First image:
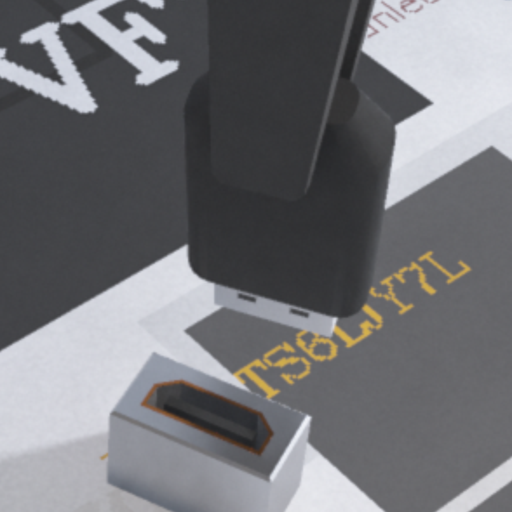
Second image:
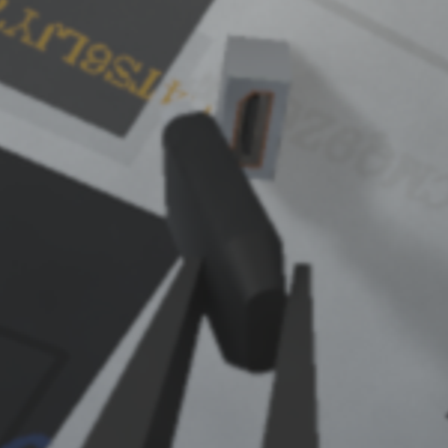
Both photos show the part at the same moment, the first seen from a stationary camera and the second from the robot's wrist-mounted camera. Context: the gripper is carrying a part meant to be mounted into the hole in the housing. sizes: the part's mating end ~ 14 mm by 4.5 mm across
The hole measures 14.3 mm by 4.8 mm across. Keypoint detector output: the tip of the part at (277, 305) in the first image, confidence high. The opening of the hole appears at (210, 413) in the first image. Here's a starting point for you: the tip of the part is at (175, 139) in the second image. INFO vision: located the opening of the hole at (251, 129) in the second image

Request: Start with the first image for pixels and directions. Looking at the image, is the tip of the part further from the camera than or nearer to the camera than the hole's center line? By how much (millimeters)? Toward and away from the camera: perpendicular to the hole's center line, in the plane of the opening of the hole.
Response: further, 10.9 mm
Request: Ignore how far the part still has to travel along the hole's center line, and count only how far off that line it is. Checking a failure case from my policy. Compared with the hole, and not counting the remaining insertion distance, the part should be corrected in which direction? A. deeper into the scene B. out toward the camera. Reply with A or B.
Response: B
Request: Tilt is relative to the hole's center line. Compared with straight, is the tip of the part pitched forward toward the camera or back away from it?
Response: The tip is pitched back away from the camera.
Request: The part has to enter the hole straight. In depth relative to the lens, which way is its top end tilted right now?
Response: Toward the lens
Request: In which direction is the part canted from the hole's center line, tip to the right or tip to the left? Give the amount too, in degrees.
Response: right, 2°
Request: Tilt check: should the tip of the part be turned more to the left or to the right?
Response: left
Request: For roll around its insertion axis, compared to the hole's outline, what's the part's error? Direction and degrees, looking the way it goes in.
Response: Counterclockwise 9°
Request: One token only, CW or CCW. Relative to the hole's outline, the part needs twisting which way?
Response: CW
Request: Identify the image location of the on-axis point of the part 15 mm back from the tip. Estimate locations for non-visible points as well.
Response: (281, 243)
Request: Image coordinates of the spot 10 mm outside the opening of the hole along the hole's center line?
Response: (216, 355)
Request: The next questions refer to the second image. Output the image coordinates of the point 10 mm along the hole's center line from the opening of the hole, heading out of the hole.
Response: (251, 164)
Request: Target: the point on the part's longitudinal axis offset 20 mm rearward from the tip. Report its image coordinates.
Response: (210, 211)
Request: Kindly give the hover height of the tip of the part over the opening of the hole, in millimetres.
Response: 7.7 mm
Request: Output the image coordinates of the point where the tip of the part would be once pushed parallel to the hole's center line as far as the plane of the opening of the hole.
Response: (178, 112)
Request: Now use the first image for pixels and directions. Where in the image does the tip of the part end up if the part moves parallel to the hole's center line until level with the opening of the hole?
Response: (272, 348)
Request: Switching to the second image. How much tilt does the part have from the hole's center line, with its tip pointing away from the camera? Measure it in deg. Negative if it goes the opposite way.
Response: 2
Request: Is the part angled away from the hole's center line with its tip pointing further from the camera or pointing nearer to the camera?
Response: further
